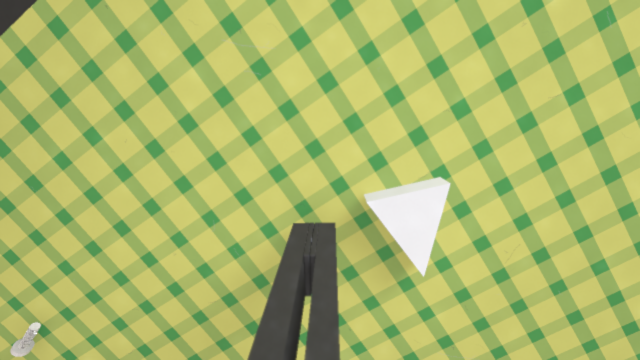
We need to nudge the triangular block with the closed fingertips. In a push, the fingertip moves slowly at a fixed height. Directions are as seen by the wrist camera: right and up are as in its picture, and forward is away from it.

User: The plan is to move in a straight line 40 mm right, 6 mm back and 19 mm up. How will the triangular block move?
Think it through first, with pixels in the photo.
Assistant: The push goes from (315, 239) to (395, 203).
In the photo, it goes mostly right.
The center of mass is at (410, 217).
The push's line passes above the center of mass.
Pushing right, above the center of mass, turns it clockwise.
Answer: It slides, and turns clockwise by about 35° (seen from above).

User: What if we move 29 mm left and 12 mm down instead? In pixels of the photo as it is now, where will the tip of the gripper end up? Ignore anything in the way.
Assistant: (258, 262)

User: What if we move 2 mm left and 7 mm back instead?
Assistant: (310, 242)
